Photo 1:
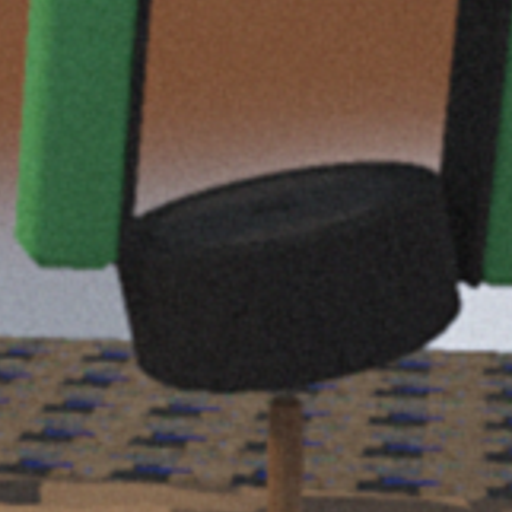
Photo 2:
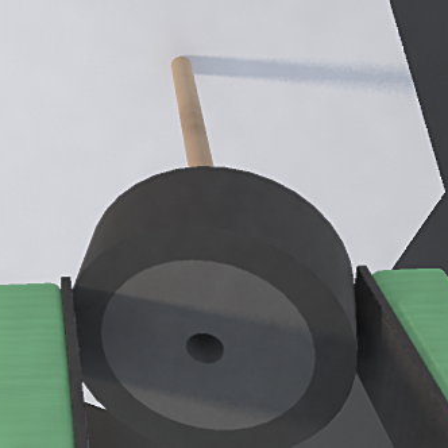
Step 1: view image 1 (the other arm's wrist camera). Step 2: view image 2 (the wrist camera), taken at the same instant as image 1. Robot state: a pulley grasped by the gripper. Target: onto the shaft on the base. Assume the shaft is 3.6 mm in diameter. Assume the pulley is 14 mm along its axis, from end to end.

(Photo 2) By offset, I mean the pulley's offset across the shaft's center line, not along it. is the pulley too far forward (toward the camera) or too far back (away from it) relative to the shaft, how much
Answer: too far back, 4 mm

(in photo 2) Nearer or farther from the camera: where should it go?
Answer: nearer

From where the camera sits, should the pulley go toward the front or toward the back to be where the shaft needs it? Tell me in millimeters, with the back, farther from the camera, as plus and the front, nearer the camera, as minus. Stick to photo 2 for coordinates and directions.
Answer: -4 mm

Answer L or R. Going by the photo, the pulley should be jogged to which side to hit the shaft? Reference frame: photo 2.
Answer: R

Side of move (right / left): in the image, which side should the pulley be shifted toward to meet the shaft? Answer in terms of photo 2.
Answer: Right

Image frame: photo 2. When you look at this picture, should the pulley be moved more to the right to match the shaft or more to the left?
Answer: right

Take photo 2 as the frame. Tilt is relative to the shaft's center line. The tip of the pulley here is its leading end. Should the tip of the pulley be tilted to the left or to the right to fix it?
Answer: The tip should be tilted to the left.
